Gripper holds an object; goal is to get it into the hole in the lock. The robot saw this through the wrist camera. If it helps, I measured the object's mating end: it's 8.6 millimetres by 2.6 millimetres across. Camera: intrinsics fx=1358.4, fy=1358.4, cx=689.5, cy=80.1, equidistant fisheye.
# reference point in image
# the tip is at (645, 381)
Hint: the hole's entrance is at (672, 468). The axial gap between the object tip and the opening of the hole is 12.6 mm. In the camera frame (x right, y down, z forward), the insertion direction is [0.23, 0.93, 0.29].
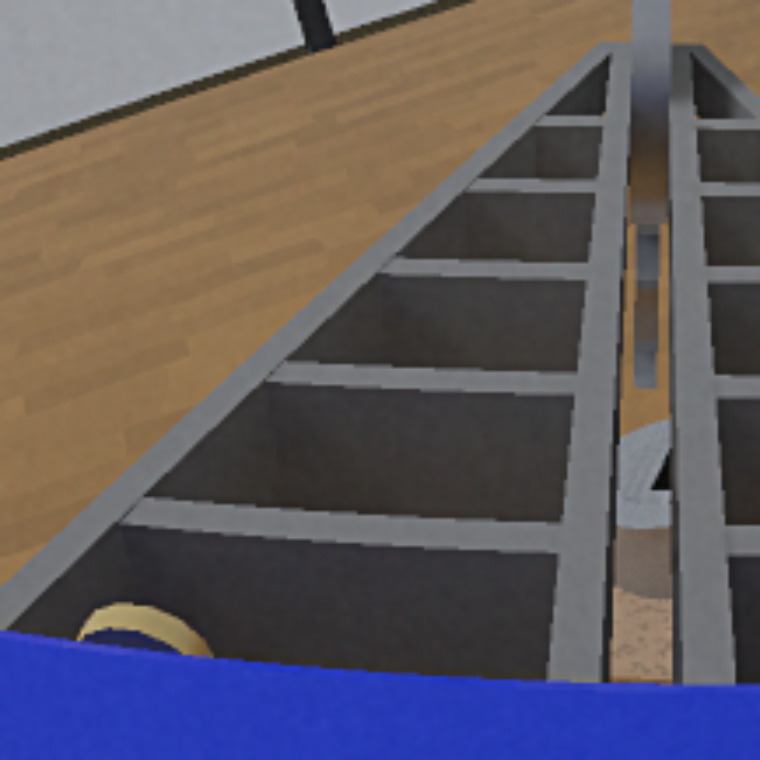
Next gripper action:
Swing the object's back end 14° left and 7° away from the camera, pivoting on its tip. Turn it 16° clockwise, as seen from its back end. Then slide it straight in.
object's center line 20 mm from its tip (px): (647, 230)
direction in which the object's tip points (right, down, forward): [-0.03, 0.93, 0.37]
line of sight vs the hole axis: 57°
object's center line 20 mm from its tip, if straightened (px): (602, 228)
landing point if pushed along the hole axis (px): (670, 469)
